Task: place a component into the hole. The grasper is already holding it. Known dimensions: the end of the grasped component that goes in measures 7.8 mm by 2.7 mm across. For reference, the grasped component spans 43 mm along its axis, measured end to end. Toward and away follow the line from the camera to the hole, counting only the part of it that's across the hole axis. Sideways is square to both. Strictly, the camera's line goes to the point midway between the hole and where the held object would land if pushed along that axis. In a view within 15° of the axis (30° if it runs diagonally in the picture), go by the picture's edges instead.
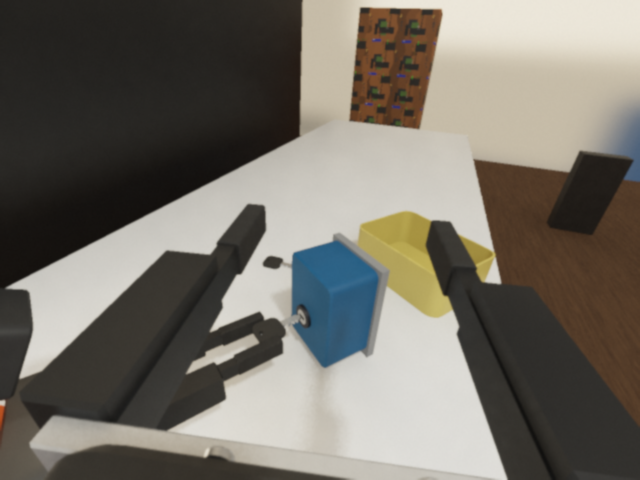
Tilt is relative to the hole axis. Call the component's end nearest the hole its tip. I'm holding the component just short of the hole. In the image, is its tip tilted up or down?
Up
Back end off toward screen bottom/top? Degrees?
Toward screen bottom, 2°
